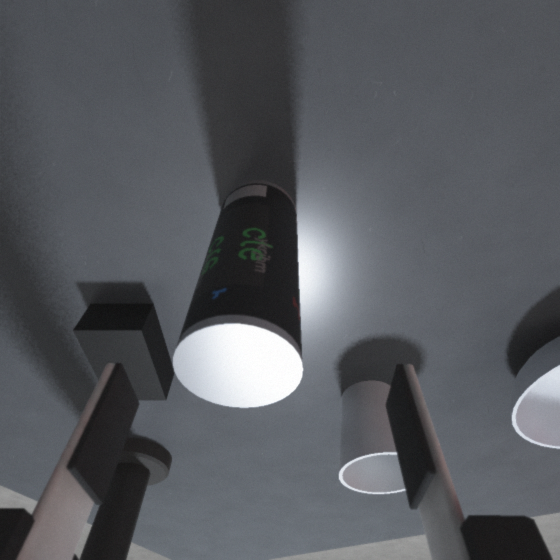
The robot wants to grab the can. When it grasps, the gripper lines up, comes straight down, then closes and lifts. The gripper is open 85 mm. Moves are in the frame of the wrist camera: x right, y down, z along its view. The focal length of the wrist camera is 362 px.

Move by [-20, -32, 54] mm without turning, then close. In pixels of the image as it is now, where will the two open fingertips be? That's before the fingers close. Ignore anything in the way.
[137, 284] and [314, 284]

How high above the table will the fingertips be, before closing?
94 mm

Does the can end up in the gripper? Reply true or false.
true
